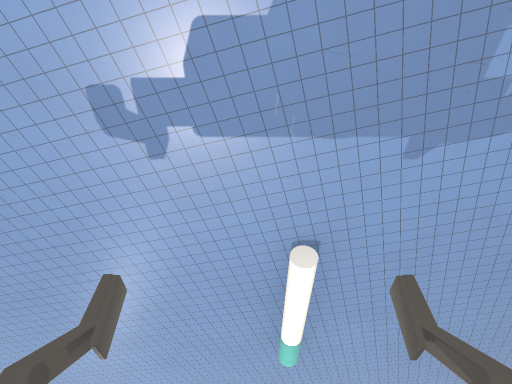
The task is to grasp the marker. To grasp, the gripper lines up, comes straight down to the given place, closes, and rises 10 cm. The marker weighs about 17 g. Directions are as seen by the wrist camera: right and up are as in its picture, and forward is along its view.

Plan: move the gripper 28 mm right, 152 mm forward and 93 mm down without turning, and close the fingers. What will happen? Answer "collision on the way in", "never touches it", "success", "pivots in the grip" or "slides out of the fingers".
success

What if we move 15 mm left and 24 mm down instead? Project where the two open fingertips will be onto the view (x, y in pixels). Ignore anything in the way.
(85, 344) and (352, 345)

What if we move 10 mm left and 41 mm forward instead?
(135, 260) and (340, 261)

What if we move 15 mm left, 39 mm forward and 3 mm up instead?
(123, 255) and (330, 256)

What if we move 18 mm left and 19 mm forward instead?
(98, 270) and (332, 271)

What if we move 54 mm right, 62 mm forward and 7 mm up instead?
(263, 240) and (447, 240)

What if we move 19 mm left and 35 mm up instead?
(74, 190) and (342, 190)

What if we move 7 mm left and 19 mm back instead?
(80, 297) and (393, 298)
